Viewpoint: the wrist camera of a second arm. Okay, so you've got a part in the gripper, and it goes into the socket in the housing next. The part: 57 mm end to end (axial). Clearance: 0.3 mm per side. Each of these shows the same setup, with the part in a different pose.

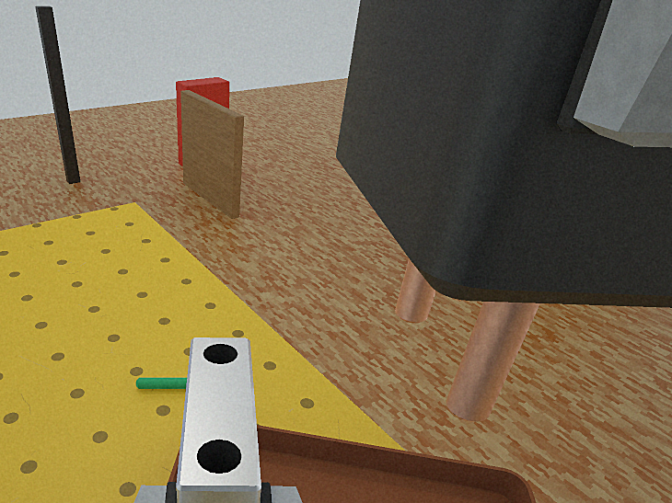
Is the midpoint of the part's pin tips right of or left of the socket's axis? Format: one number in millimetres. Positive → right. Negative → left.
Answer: 25
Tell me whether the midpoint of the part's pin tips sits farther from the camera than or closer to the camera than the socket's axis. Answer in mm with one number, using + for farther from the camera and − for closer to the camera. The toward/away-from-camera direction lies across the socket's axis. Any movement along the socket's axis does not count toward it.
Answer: 9
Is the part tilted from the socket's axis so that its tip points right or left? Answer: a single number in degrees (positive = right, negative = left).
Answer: -1.3
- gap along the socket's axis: 6 mm

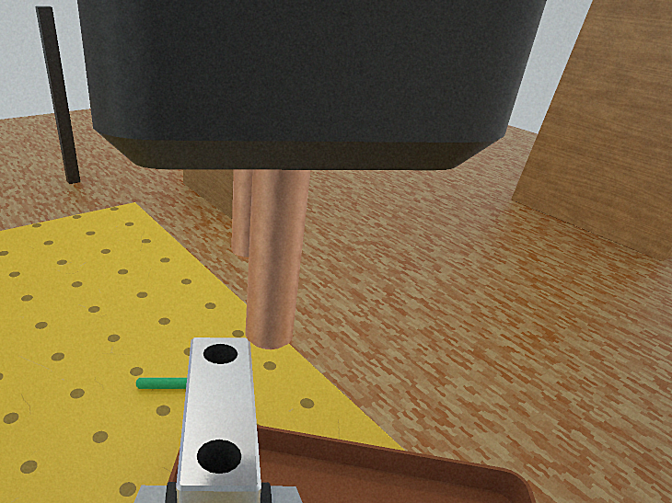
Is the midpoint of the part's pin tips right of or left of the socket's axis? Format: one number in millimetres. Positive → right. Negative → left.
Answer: 4
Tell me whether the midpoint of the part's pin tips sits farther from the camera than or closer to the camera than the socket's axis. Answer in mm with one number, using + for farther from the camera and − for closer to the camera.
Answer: 0
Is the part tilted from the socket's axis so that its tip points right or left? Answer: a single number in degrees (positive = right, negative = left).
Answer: 0.0
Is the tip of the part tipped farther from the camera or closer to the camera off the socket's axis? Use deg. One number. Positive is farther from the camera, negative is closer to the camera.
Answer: 0.0
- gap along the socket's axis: 15 mm

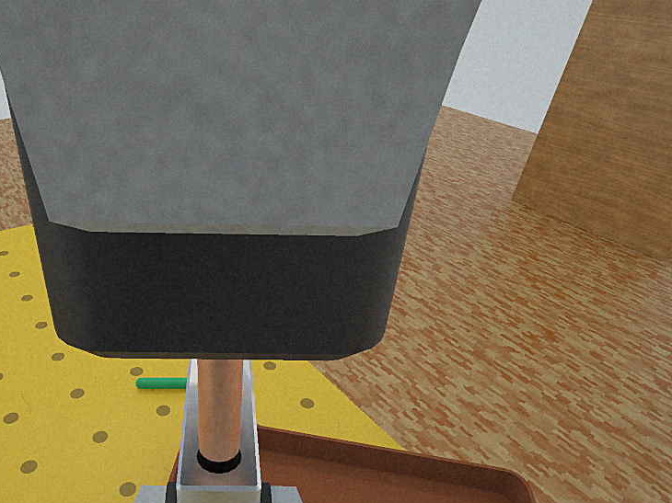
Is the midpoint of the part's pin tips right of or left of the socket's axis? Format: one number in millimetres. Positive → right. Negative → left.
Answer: 0
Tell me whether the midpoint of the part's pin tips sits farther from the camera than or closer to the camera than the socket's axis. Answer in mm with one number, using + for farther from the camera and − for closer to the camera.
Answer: 0
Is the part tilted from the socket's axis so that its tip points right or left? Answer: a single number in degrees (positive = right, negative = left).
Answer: 0.0
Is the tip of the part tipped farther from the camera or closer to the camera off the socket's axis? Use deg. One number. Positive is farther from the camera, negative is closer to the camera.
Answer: -0.4
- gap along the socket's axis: 1 mm

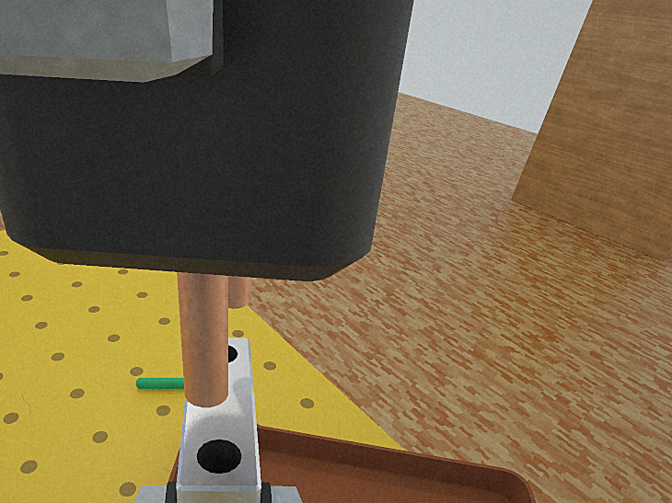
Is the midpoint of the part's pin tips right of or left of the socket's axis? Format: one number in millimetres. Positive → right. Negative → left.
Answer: 0
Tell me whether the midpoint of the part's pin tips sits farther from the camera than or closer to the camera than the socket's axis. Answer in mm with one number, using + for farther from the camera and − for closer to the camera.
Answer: 0
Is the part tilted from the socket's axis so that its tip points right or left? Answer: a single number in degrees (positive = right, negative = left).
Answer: 1.1
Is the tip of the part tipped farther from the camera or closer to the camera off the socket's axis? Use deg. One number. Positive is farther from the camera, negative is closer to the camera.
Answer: 0.2
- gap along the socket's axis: 8 mm

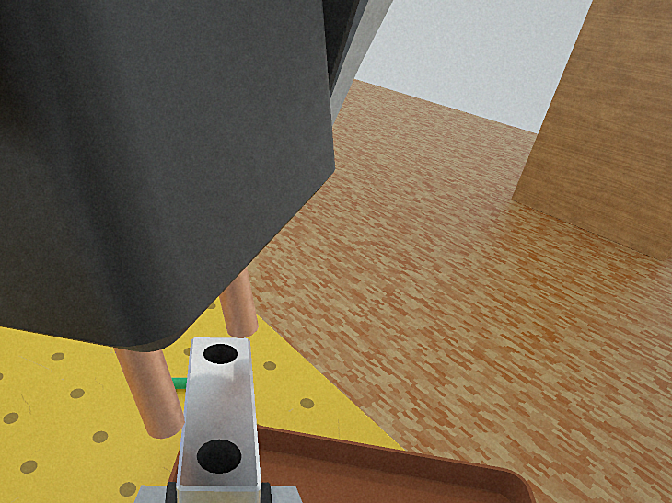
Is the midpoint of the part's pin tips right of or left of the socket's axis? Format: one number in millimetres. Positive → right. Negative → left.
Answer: -1
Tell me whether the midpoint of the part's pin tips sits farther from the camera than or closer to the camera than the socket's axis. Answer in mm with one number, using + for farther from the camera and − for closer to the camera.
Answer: 1
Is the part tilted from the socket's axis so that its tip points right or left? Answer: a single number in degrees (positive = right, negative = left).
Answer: 12.3
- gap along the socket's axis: 3 mm

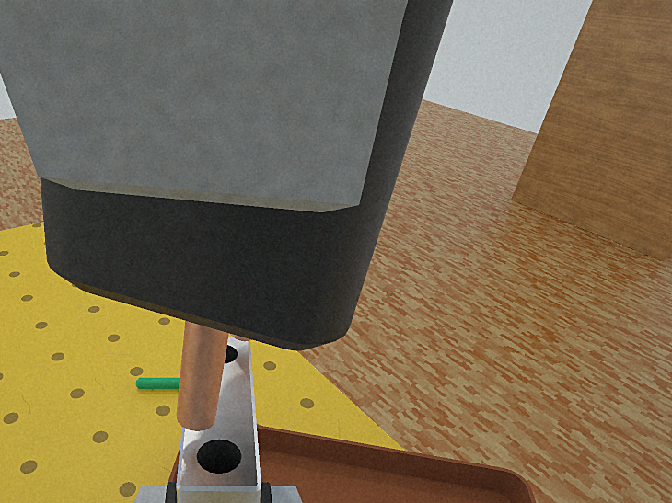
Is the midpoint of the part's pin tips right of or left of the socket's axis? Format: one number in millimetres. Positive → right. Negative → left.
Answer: 0
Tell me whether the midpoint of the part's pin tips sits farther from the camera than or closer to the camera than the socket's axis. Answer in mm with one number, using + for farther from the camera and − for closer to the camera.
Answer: 2
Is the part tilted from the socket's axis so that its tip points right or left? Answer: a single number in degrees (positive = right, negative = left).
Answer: -6.3
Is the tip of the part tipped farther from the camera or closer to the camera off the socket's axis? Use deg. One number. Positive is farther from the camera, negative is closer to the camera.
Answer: 0.3
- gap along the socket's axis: 2 mm

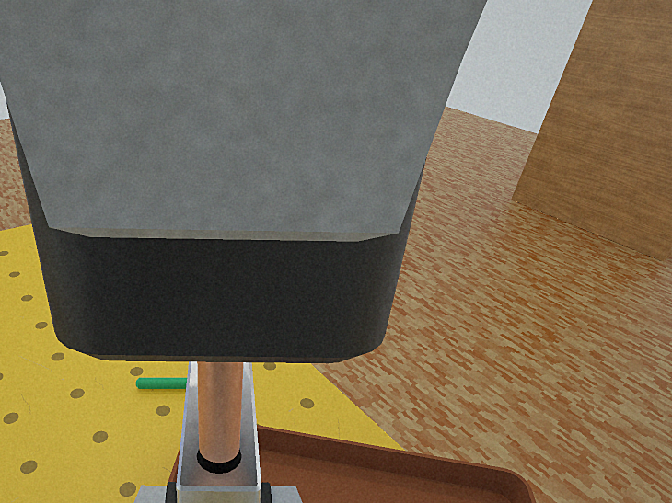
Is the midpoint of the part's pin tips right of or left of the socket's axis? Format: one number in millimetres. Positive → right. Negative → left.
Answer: 0
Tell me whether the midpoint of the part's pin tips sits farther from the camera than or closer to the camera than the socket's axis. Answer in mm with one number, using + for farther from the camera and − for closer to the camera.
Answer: 0
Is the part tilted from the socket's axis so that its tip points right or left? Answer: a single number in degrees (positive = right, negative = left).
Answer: 0.0
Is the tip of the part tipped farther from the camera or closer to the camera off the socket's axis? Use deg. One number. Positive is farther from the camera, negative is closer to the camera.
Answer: 0.0
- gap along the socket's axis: 1 mm

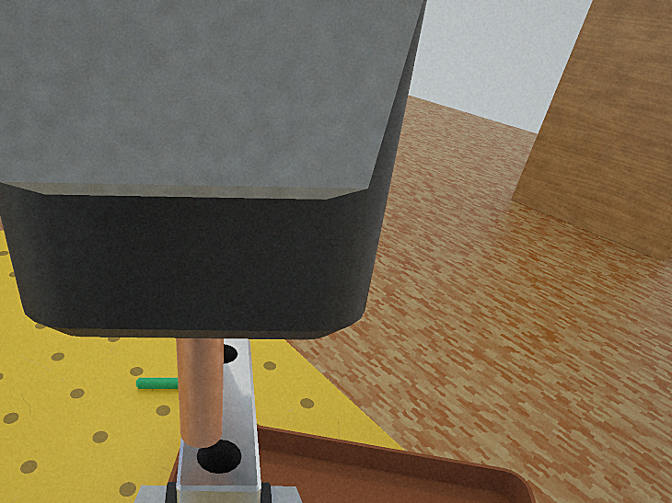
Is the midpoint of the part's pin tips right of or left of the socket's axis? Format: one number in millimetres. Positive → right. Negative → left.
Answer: -2
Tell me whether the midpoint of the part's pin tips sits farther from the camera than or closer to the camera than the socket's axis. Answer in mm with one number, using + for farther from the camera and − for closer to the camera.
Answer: 0
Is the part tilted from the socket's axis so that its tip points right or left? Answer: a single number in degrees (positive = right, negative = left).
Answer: 0.0
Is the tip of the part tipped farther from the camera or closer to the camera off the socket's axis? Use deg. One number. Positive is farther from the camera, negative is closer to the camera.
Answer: 0.0
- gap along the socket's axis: 3 mm
